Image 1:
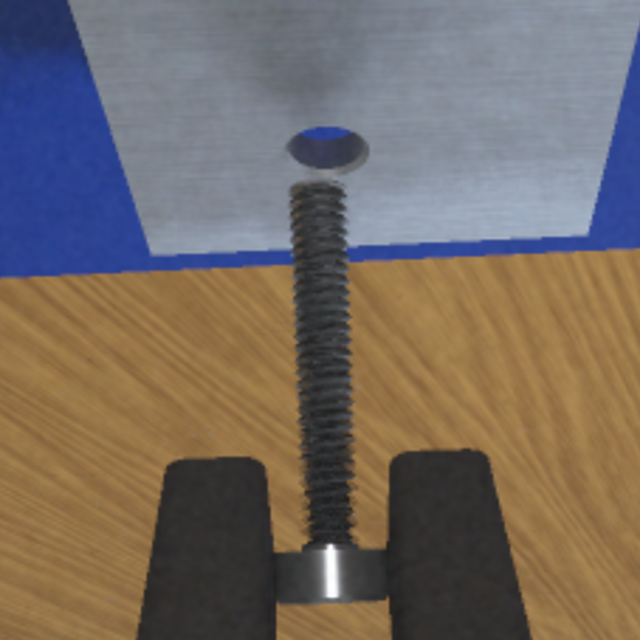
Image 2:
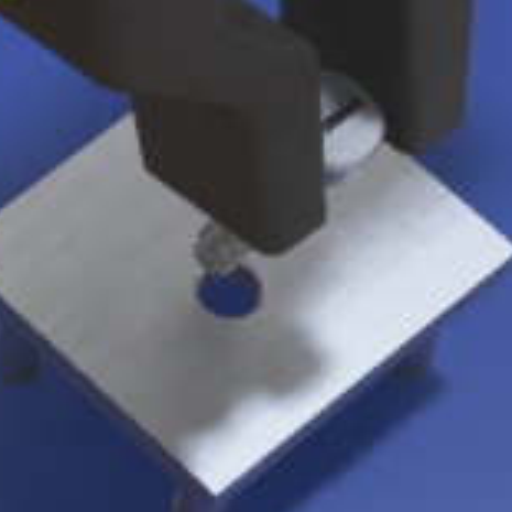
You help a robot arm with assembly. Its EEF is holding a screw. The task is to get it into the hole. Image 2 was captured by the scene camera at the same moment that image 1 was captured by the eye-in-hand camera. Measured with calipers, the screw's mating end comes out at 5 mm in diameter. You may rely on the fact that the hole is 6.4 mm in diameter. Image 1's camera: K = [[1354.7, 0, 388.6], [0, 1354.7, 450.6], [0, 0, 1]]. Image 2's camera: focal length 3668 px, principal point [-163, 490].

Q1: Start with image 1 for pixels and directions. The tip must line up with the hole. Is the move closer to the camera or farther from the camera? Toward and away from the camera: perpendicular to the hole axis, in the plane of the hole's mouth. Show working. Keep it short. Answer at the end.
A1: Image 1: tip at [317, 186], hole at [326, 152]
Image 2: tip at [215, 252], hole at [230, 287]
Let g be the gap along the axis, d the offset away from image 1's camera, and s the offset to the right in image 1
s ≈ -0.9 mm
In image 1 it looks 2.7 mm out along the axis: 0.82 g + 0.57 d = 2.7
In image 2 it looks 3.1 mm out along the axis: 0.56 g - 0.5 d + 0.67 s = 3.1
Solving: g = 4.7 mm, d = -2.1 mm
Final answer: farther
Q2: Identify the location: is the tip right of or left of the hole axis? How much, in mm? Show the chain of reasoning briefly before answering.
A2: Tip at [317, 186], hole at [326, 152]
Gap along the axis ≈ 4.7 mm
Pushed straight in, it lands at [315, 139]
Its miss has a component of 10.3 px left
Scale that way ≈ 11.73 px/mm
Offset = 10.3 / 11.73 = 0.9 mm
Final answer: left, 0.9 mm
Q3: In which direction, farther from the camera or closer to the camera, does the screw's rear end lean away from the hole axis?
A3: farther
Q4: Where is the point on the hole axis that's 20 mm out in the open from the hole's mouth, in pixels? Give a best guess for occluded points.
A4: [334, 361]
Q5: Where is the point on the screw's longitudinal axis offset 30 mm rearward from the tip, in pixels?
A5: [330, 547]
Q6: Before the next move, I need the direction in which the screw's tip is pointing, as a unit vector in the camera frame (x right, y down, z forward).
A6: [-0.04, -1.00, 0.09]
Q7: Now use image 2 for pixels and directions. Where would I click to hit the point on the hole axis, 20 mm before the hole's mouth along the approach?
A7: [255, 170]
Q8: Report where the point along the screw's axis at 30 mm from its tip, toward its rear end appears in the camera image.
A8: [318, 138]
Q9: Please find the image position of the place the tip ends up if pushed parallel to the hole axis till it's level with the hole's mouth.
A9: [210, 278]
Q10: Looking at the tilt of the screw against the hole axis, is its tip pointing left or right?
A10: left
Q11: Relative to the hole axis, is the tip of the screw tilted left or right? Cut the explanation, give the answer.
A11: left
